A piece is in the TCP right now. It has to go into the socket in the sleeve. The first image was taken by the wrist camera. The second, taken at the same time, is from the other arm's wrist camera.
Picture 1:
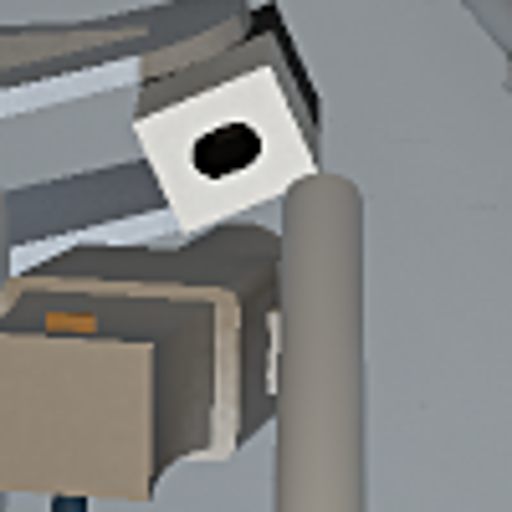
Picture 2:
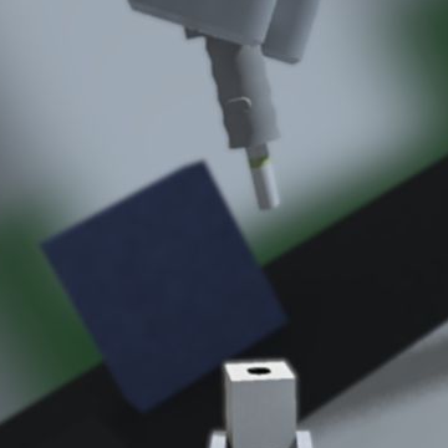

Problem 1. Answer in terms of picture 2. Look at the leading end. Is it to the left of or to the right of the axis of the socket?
right
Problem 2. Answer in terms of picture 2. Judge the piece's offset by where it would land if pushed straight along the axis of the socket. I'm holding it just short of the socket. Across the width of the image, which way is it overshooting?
To the right.
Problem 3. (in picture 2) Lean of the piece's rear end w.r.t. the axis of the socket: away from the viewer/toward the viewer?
toward
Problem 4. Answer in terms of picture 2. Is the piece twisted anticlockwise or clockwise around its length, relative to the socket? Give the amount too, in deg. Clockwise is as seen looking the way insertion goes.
clockwise, 24 deg
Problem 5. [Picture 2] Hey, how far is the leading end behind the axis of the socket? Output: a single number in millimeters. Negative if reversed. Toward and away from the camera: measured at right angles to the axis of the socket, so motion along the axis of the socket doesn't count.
4.0
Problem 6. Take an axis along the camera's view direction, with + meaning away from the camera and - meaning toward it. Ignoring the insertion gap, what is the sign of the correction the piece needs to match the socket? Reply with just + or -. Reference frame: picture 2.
-
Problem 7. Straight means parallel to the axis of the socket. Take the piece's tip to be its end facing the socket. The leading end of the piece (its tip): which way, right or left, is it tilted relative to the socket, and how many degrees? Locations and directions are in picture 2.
Right, 12°
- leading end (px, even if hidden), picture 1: (276, 262)
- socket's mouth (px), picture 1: (226, 150)
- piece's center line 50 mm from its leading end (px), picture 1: (80, 393)
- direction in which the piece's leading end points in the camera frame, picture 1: [0.23, -0.15, 0.96]
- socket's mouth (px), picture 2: (258, 370)
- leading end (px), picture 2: (269, 206)
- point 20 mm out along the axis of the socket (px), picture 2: (256, 248)
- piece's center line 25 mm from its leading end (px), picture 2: (235, 54)
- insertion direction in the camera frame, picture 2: [0.02, 1.00, 0.09]
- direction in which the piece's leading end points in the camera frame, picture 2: [0.22, 0.95, 0.24]
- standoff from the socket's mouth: 26.5 mm
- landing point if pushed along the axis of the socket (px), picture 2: (272, 365)
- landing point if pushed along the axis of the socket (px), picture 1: (282, 162)
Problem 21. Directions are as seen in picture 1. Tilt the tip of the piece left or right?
Left
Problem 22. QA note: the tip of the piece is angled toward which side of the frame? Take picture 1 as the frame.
Right
